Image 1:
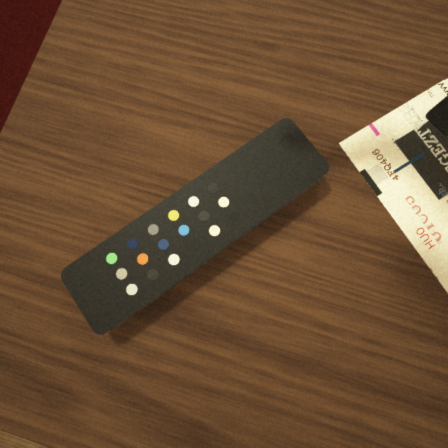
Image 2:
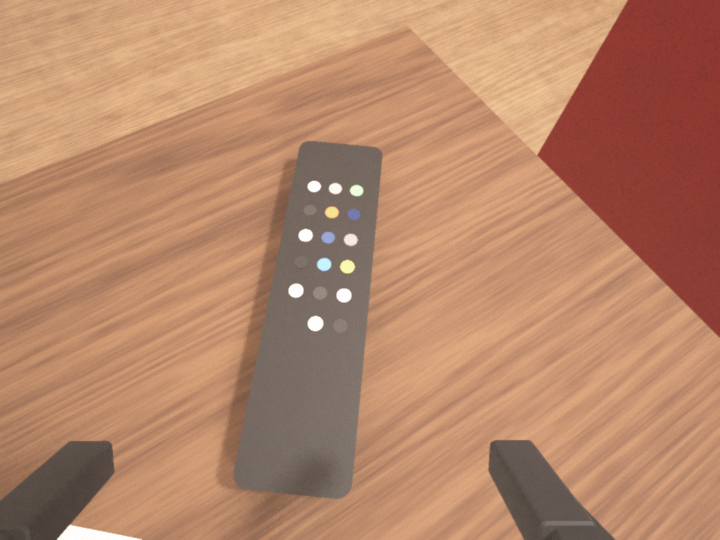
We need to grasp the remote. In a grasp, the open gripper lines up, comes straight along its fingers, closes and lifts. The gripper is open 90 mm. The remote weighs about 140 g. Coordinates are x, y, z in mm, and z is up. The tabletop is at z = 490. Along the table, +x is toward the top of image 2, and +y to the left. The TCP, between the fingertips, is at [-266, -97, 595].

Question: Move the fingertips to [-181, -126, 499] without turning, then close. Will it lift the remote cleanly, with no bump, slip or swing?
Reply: No.

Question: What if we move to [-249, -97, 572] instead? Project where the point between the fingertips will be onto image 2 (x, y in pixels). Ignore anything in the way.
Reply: [313, 400]
